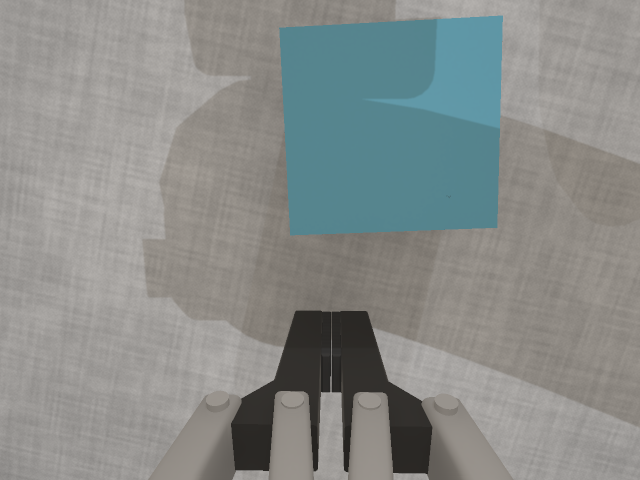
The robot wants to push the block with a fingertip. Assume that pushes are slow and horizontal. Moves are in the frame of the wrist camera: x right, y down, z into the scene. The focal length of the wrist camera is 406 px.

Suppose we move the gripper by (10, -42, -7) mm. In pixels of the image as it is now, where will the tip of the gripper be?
(365, 187)

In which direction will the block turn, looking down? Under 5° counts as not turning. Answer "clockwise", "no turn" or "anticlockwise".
no turn
